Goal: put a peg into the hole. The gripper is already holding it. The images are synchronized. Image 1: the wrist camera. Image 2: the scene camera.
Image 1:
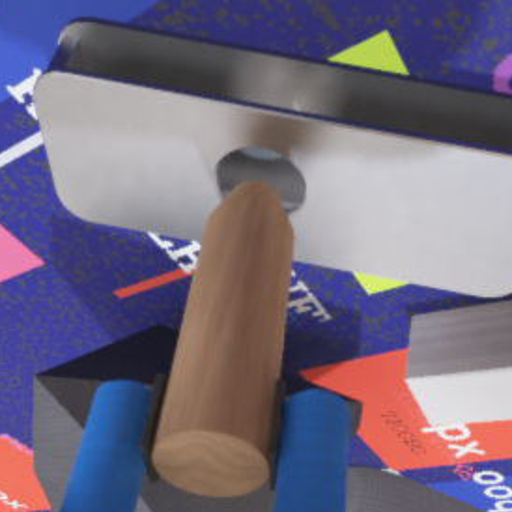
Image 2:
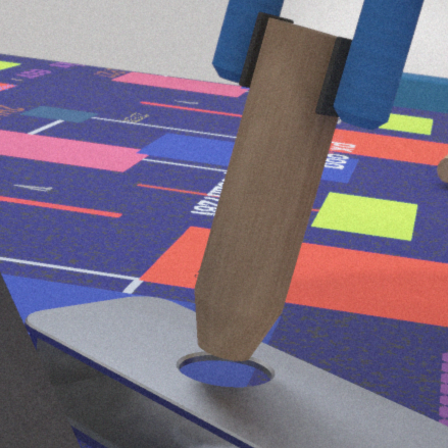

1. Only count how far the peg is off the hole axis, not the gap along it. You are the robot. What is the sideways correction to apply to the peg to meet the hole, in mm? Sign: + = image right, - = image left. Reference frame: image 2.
+0.7 mm

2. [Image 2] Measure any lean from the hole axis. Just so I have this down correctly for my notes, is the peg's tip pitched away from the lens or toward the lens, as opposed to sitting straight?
Toward

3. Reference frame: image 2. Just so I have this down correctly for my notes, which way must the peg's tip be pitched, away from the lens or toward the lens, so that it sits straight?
Away

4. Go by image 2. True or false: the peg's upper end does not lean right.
false
